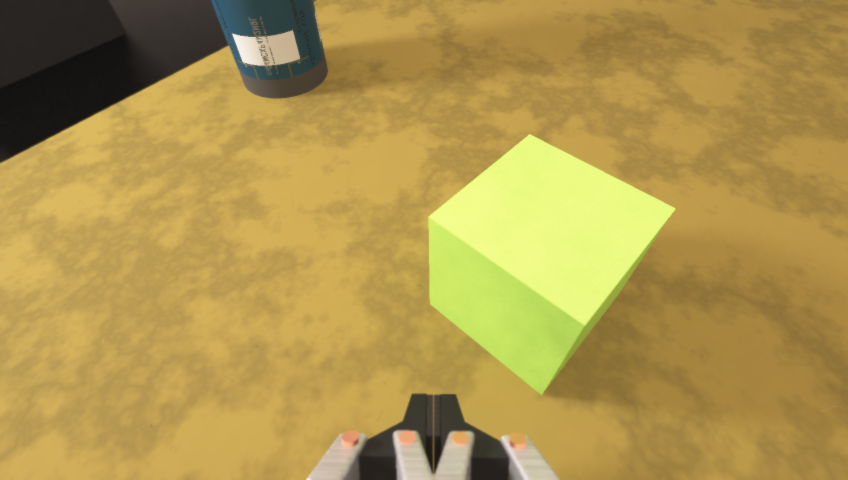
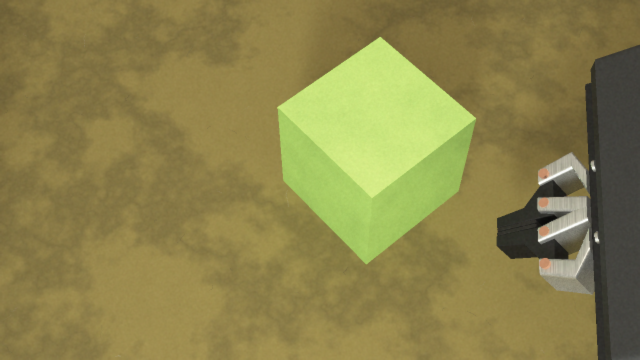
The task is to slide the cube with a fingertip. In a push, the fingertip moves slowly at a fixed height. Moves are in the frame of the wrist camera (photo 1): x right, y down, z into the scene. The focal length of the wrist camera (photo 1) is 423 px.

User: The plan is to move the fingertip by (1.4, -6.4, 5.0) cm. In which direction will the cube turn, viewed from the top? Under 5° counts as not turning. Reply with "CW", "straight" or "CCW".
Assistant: CW

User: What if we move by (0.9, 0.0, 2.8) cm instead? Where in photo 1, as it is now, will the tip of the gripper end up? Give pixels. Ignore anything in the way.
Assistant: (454, 383)

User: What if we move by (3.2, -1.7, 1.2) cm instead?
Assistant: (523, 351)

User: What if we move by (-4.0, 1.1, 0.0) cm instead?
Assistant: (309, 446)

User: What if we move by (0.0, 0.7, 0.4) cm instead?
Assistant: (433, 427)

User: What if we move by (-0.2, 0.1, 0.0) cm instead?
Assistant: (427, 414)

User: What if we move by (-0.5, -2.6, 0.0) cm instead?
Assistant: (418, 332)

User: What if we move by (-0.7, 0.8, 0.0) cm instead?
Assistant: (413, 438)
